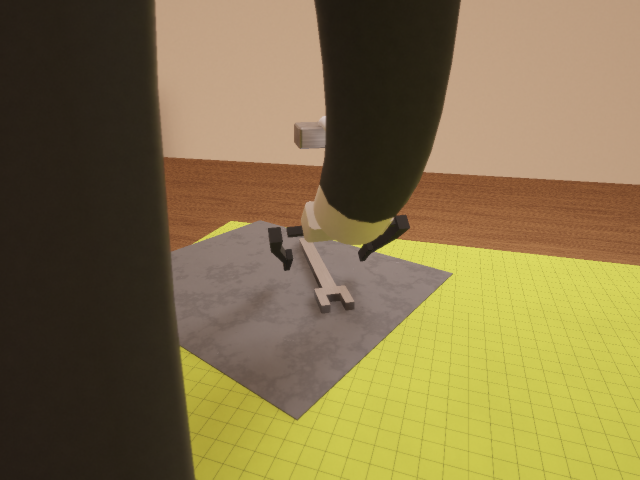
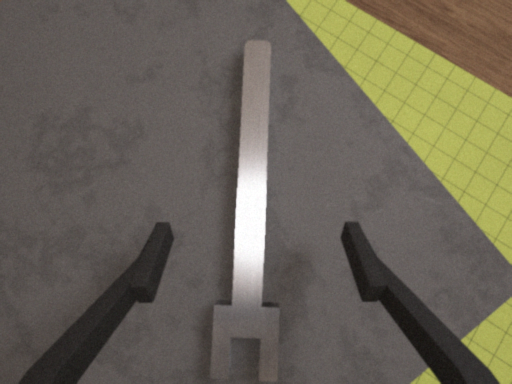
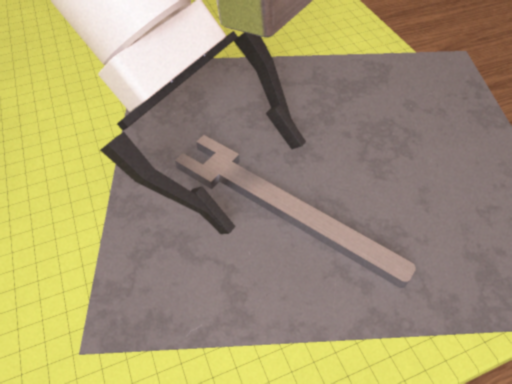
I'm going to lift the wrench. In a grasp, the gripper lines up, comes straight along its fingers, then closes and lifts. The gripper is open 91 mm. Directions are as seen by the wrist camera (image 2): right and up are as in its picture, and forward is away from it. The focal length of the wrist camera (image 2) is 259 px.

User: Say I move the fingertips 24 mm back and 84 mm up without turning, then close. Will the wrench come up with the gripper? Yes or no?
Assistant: No
